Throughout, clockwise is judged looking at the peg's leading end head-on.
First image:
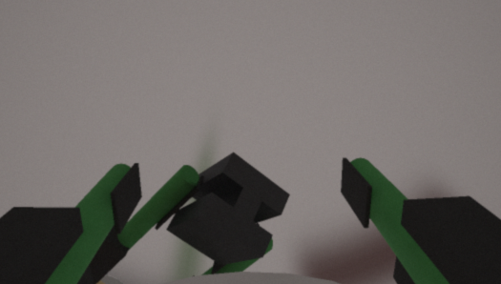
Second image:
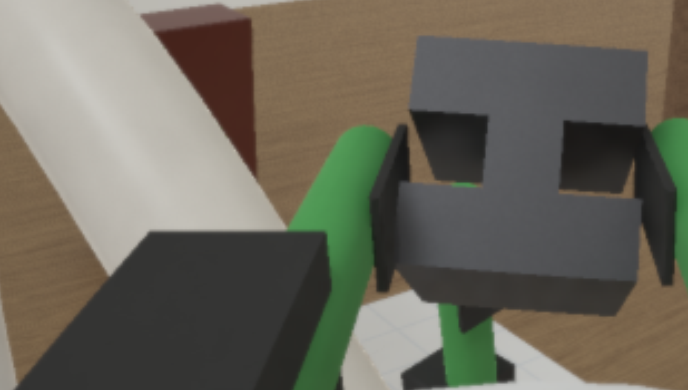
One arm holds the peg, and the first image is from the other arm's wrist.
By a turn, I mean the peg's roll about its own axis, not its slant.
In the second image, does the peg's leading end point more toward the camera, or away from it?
Away
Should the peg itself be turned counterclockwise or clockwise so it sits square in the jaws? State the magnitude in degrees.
6° clockwise
